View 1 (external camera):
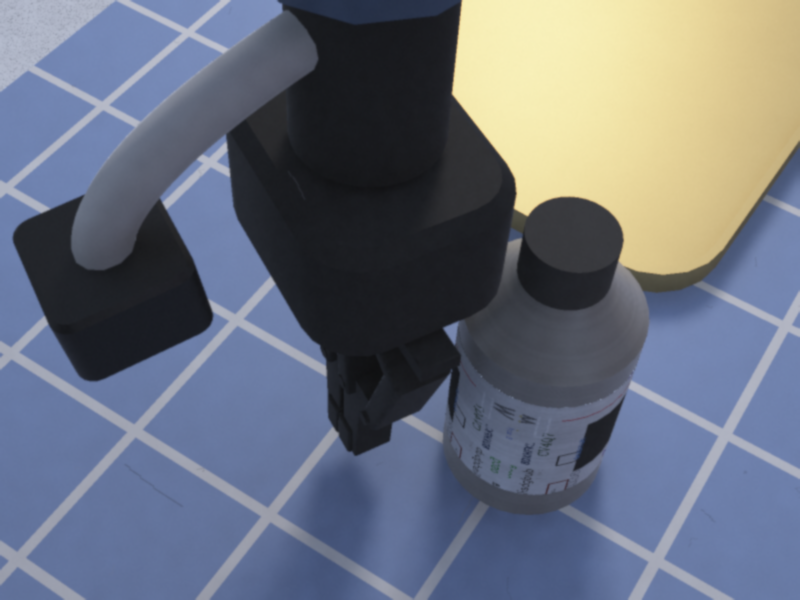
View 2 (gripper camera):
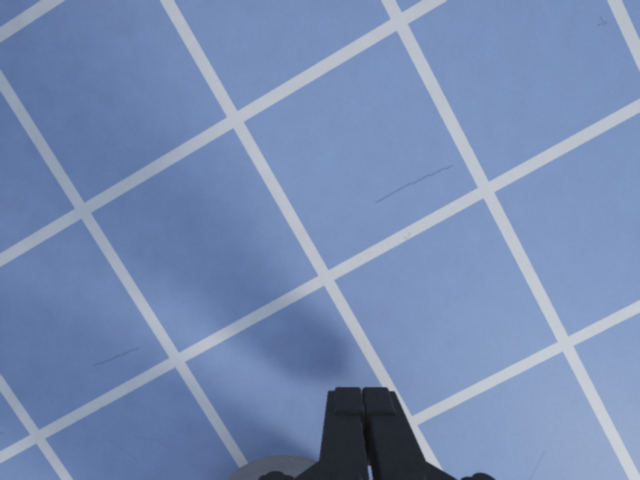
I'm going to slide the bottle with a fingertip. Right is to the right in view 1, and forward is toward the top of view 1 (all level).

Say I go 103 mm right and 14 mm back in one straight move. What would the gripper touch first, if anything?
The bottle
